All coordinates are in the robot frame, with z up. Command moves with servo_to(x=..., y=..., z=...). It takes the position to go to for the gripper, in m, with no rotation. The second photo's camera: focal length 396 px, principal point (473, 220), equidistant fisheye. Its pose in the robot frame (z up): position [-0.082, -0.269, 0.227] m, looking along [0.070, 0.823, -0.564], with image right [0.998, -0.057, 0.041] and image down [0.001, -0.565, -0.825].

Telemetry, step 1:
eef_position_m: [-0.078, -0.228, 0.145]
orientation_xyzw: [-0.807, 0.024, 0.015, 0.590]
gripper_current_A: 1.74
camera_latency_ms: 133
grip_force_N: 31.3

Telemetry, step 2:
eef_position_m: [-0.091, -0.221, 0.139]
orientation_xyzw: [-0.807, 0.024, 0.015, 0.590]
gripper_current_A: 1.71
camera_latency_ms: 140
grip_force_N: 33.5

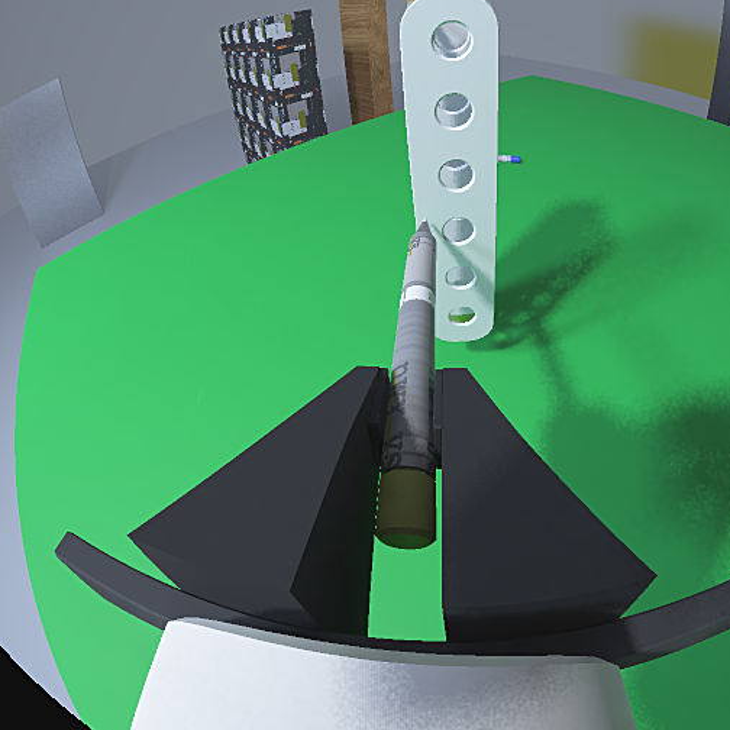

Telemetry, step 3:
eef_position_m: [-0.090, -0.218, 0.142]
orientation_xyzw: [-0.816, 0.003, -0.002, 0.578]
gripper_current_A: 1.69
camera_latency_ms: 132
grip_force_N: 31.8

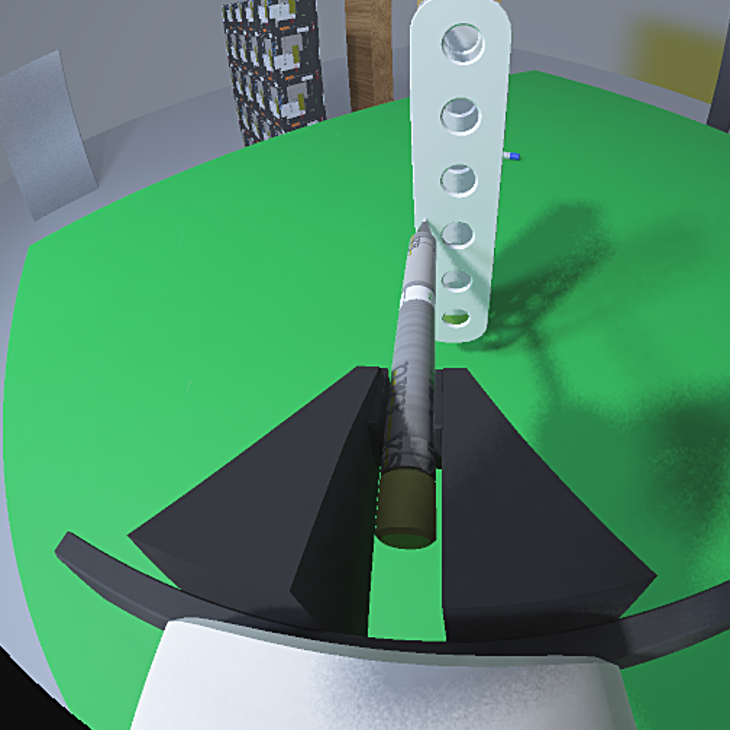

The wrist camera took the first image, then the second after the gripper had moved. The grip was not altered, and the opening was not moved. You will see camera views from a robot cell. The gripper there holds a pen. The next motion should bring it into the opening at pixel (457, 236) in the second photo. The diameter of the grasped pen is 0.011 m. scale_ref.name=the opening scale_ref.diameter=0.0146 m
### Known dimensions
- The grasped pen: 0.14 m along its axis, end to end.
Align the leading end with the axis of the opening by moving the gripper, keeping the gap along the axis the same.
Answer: servo_to(x=-0.075, y=-0.218, z=0.132)
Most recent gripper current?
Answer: 1.69 A
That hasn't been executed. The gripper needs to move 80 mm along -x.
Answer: servo_to(x=-0.170, y=-0.218, z=0.142)
